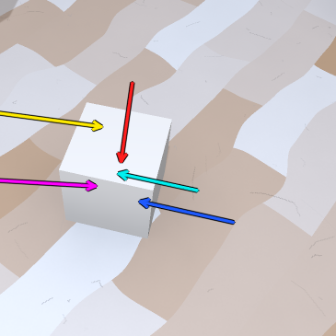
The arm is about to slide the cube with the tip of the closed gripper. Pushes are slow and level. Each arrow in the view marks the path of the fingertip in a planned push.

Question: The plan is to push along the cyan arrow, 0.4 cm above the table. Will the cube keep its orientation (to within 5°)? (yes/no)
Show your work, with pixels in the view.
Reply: The push goes from [196, 190] to [119, 173].
In the view, it goes mostly left.
The center of mass is at [117, 171]. Projected to the push's height, it's at [117, 189].
The push's line passes above the center of mass.
Pushing left, above the center of mass, turns it counterclockwise.
Answer: no
